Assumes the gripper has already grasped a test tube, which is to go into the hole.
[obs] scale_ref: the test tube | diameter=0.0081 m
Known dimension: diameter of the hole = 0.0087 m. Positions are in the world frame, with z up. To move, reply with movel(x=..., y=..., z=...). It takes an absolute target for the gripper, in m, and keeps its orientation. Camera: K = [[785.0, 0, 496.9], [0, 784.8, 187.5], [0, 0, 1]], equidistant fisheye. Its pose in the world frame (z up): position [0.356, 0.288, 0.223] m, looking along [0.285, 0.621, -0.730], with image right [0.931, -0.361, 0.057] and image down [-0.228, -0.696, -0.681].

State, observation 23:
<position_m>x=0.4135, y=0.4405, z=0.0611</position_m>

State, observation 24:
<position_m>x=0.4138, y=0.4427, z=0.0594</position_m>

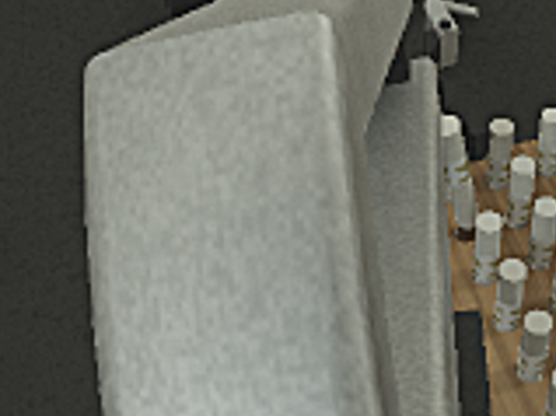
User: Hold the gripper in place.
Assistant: movel(x=0.4138, y=0.4427, z=0.0594)
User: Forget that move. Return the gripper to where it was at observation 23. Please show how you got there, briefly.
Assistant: Now at x=0.4138, y=0.4427, z=0.0594
Move by x=-0.0003, y=-0.0022, z=0.0017
x: 0.4138 - 0.0003 = 0.4135
y: 0.4427 - 0.0022 = 0.4405
z: 0.0594 + 0.0017 = 0.0611
=> movel(x=0.4135, y=0.4405, z=0.0611)
